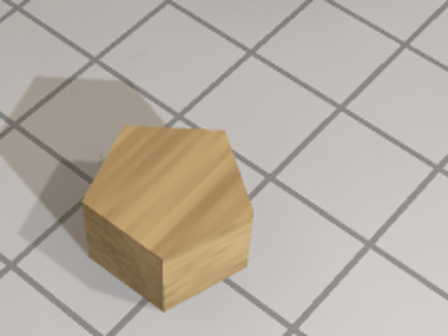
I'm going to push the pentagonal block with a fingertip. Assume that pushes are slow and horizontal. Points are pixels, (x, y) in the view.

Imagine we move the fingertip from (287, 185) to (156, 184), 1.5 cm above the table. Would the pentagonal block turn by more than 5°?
Yes
